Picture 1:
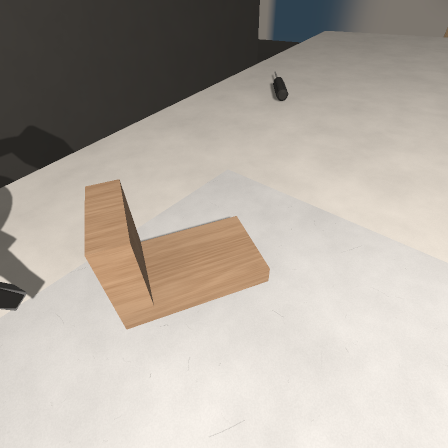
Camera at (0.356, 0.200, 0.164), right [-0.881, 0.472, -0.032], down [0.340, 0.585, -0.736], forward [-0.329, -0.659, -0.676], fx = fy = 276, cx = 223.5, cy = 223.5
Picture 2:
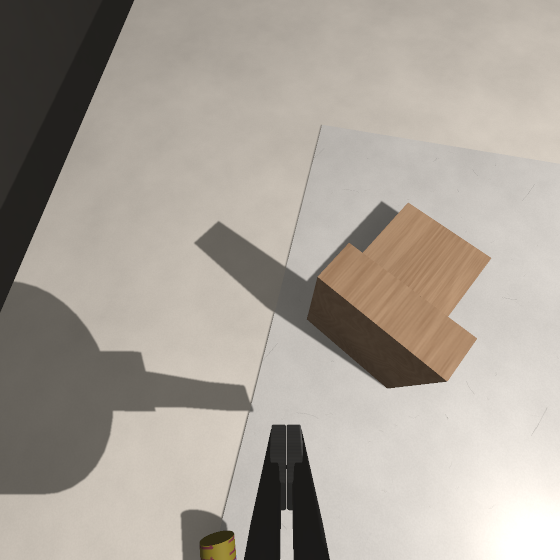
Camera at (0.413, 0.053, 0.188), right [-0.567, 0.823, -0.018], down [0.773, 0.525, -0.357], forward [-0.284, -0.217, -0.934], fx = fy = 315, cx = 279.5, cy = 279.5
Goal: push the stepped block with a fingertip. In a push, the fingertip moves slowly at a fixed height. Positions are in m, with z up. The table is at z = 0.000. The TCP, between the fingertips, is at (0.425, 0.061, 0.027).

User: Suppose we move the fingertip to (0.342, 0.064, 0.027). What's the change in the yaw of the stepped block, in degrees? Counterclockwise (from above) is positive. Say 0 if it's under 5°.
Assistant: -7

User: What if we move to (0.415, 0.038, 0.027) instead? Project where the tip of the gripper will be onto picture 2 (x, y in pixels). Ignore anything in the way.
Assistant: (258, 387)

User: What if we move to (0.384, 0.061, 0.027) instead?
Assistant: (333, 359)
